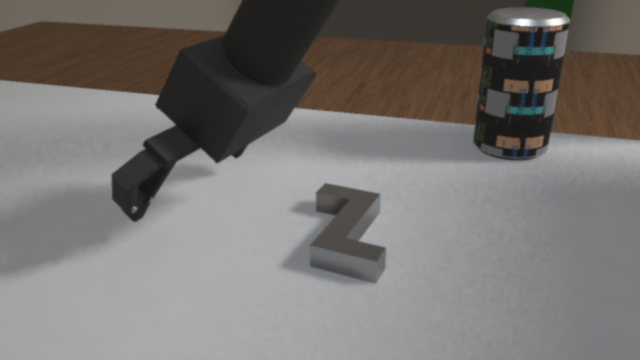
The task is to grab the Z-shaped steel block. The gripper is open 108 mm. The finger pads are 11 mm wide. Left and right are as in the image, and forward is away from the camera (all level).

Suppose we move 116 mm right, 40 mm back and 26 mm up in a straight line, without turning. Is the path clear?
Yes.
